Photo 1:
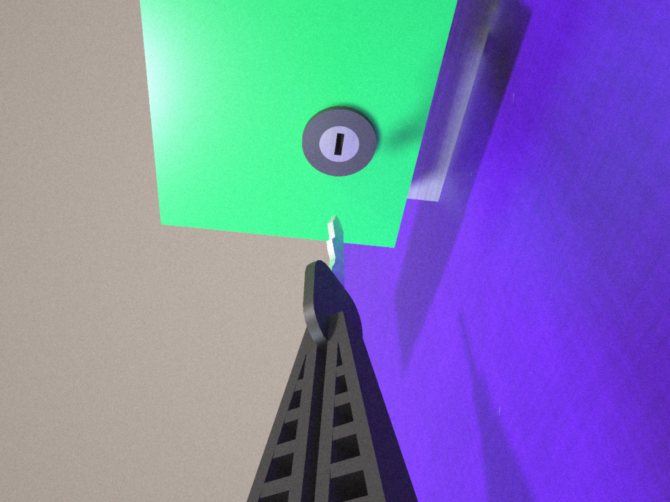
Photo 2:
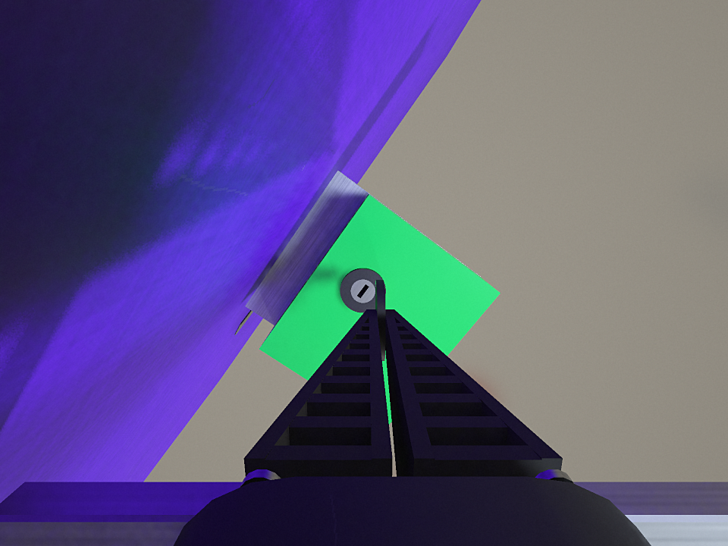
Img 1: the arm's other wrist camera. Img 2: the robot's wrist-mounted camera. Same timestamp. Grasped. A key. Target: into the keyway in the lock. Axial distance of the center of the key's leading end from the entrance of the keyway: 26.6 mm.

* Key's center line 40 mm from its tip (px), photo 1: (335, 308)
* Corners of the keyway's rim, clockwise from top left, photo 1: (337, 132), (344, 133), (341, 155), (334, 154)
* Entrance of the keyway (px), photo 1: (339, 144)
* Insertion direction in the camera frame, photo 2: [0.00, -0.23, 0.97]
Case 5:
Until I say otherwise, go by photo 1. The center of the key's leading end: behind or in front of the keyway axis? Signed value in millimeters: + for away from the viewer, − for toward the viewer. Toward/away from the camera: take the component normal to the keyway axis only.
12
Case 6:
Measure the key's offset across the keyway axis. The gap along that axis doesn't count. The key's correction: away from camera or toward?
Toward the camera.
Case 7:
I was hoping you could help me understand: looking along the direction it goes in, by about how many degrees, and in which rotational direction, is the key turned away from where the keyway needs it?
36° counterclockwise
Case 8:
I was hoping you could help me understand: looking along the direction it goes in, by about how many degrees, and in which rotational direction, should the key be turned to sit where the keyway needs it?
36° clockwise
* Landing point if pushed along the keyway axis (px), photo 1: (335, 174)
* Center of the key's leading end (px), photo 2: (376, 287)
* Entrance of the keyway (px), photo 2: (363, 291)
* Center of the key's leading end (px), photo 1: (335, 218)
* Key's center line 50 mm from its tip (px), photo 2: (380, 325)
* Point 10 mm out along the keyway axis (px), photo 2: (362, 296)
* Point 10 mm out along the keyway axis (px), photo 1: (339, 159)
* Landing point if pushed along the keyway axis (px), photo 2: (375, 274)
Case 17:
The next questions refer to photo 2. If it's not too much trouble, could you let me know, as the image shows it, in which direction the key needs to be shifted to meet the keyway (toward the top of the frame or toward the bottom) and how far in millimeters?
Toward the bottom of the frame, 10 mm
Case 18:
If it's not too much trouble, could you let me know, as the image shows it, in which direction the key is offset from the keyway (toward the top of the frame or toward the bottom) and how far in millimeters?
Toward the top of the frame, 10 mm
